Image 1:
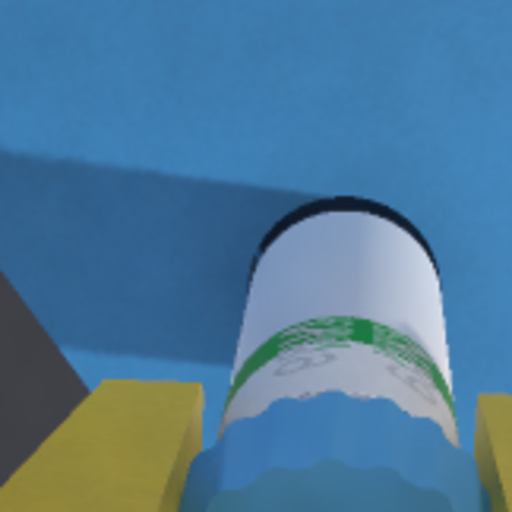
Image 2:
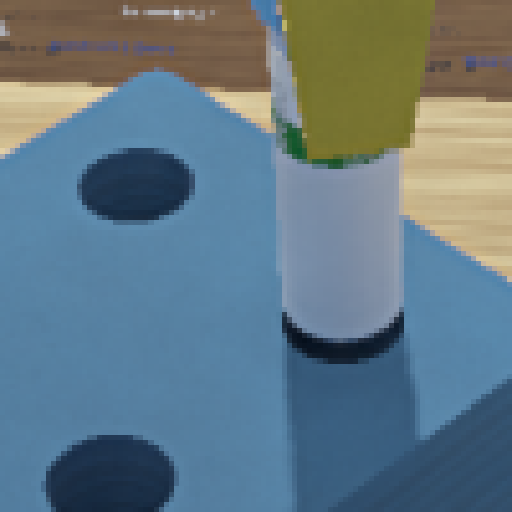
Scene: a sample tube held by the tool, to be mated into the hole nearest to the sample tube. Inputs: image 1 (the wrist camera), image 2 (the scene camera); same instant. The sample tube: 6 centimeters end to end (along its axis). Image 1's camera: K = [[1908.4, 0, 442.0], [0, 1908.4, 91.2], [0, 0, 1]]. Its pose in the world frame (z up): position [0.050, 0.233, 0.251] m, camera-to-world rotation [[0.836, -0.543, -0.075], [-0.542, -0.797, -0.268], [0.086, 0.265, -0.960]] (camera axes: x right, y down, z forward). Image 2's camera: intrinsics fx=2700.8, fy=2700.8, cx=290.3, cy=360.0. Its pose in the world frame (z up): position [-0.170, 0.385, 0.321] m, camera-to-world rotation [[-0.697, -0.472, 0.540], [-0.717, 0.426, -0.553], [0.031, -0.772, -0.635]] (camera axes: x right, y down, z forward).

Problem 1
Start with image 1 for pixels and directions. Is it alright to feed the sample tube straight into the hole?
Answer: Yes. It's lined up and straight, so guide it straight in.
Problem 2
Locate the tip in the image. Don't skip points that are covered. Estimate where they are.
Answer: (345, 300)
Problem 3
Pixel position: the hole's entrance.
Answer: (344, 289)
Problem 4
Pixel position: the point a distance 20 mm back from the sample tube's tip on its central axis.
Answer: (341, 380)
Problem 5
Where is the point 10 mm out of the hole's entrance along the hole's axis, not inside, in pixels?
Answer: (342, 326)
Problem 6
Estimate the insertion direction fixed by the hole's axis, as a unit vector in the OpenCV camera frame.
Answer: [-0.04, -0.19, 0.98]
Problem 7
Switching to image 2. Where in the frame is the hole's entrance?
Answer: (343, 321)
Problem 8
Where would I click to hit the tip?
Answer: (342, 303)
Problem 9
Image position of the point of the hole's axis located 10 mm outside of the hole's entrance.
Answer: (341, 264)
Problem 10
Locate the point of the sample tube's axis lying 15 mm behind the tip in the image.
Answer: (340, 216)
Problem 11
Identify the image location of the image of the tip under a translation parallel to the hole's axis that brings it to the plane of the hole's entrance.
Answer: (343, 320)
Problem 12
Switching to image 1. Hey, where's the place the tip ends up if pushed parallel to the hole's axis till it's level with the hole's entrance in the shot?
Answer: (345, 289)
